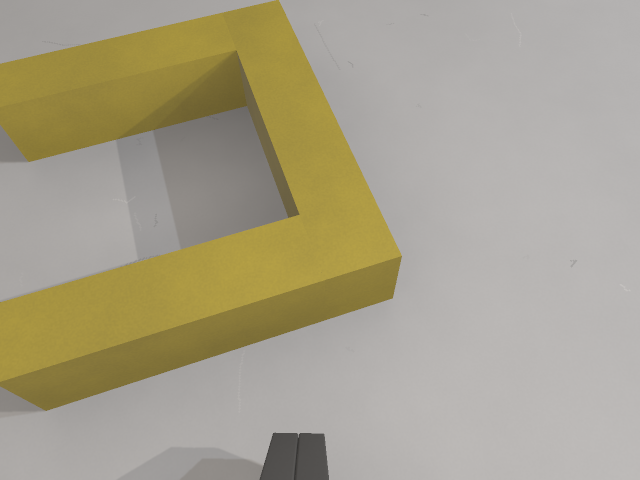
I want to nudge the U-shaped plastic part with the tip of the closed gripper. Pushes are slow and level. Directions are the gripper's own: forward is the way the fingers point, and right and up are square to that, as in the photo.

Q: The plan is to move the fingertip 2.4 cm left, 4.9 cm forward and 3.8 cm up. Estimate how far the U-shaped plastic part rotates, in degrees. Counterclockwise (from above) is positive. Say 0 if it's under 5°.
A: 0

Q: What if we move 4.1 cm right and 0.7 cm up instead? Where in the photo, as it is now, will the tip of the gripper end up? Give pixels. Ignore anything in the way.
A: (448, 437)
